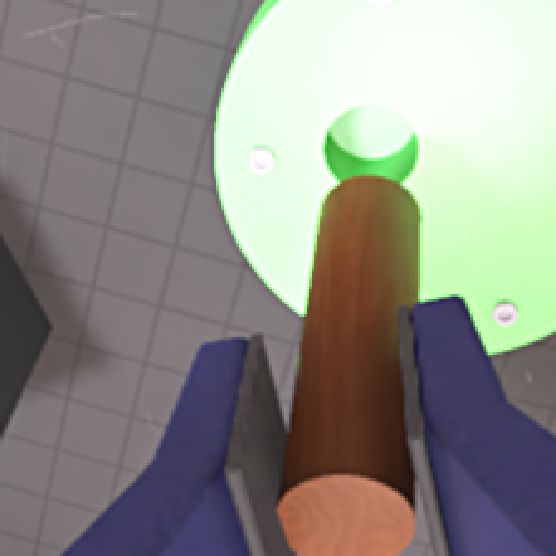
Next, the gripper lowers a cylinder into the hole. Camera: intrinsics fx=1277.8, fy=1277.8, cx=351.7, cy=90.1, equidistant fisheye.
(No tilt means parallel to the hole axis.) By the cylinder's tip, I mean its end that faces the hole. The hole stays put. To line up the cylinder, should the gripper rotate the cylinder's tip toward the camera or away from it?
Rotate the tip 10° away from the camera.
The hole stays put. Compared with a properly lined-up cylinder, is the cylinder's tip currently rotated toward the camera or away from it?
The tip is rotated 10° toward the camera.
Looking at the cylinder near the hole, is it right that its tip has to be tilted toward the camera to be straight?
No
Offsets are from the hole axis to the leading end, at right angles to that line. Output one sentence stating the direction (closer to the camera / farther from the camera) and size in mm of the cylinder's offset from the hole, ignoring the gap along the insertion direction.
The cylinder is 0.7 mm farther from the camera.
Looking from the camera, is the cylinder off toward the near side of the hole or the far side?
Far side
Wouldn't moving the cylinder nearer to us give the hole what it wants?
Yes
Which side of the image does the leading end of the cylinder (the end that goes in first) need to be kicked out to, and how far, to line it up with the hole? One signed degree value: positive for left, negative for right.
2°
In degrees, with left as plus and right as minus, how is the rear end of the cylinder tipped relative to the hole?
+2°
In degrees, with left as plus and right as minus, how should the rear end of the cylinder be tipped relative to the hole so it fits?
-2°
